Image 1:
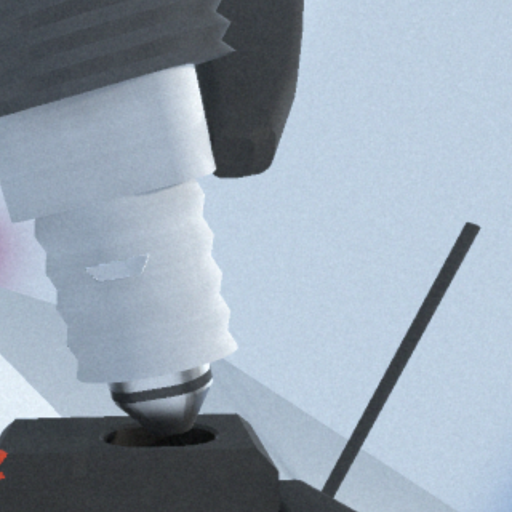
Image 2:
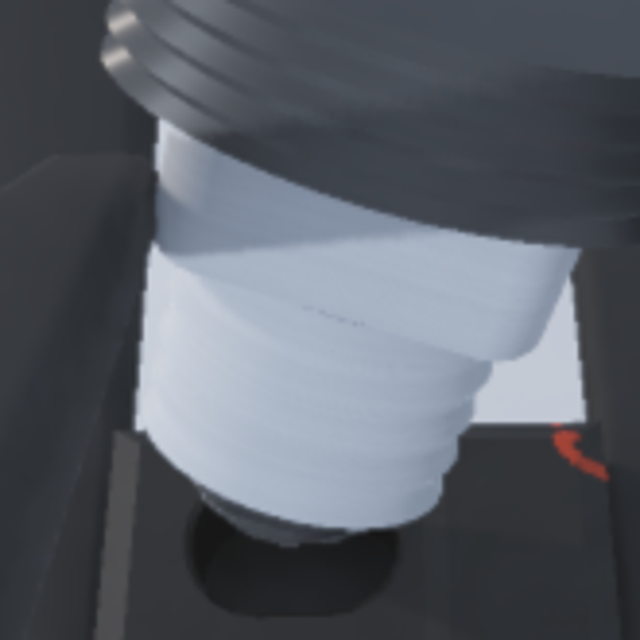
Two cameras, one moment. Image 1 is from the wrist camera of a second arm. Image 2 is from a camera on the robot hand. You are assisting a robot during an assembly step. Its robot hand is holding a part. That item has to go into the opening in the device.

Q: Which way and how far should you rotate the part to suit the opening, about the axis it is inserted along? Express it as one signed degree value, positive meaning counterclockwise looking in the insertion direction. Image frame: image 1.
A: +12.8°

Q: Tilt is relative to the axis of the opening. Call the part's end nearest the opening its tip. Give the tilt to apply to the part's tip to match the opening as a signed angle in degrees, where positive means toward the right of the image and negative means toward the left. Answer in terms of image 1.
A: -12.7°

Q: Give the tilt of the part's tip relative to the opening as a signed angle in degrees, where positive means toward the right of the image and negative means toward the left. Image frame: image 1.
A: +12.7°

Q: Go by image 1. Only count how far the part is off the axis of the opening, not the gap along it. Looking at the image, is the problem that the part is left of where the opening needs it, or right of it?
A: It's right of it.

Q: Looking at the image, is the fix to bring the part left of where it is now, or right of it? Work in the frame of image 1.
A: The fix is to bring it left.

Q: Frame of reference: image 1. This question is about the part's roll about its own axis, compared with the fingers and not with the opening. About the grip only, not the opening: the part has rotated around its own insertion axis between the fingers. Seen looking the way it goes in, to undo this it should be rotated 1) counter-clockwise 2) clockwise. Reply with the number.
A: 1

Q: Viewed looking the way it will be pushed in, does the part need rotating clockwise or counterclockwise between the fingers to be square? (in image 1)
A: counterclockwise

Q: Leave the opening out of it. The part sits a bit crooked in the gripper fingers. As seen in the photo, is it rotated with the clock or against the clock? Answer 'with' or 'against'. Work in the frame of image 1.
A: with

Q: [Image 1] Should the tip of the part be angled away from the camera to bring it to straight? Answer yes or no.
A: no

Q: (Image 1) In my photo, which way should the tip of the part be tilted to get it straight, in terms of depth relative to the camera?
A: Toward the camera

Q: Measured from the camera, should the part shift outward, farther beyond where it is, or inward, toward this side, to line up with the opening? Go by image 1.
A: Outward
